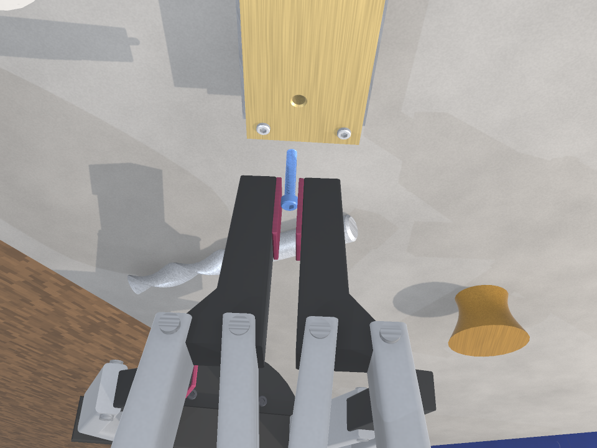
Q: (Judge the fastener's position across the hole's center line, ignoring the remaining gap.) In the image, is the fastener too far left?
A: Yes
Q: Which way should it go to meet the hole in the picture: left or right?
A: Right
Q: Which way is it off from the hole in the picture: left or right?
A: Left
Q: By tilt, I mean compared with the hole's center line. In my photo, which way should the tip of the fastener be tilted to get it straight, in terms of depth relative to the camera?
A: Away from the camera
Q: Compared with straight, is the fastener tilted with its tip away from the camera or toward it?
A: It's tilted with its tip toward the camera.
